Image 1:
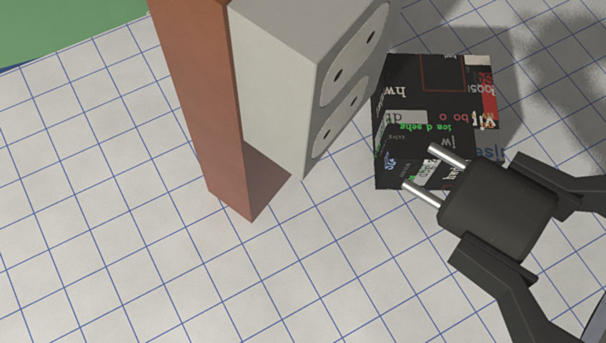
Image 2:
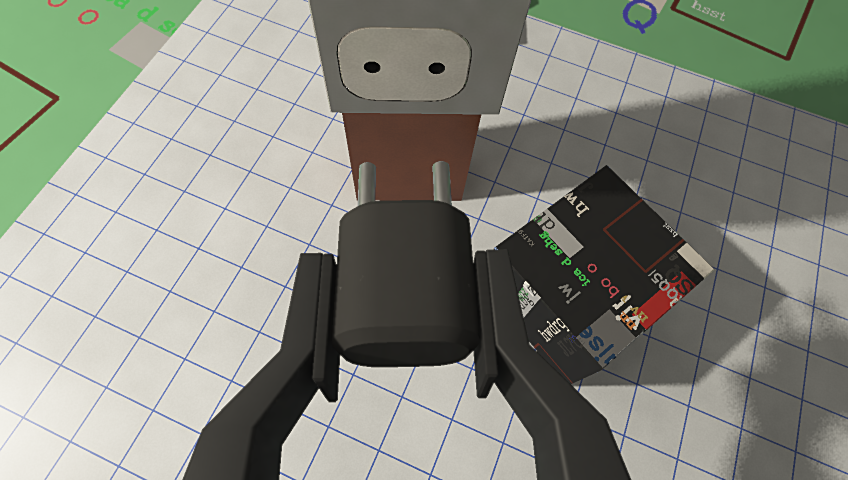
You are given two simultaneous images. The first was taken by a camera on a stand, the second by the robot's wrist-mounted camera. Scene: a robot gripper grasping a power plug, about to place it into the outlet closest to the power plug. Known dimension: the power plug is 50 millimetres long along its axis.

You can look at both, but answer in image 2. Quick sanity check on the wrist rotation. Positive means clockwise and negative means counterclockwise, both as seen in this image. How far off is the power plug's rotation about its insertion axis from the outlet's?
-2°

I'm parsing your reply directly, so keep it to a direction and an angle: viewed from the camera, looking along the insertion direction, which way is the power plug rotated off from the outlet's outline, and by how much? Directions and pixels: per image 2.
counterclockwise 2°

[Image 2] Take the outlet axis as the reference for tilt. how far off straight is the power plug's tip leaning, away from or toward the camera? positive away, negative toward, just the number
+7°

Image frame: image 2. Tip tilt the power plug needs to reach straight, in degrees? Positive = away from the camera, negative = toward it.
-7°

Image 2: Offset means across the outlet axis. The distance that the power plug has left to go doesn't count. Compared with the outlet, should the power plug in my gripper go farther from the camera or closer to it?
It should go farther from the camera.

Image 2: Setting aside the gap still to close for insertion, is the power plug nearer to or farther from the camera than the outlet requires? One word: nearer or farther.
nearer
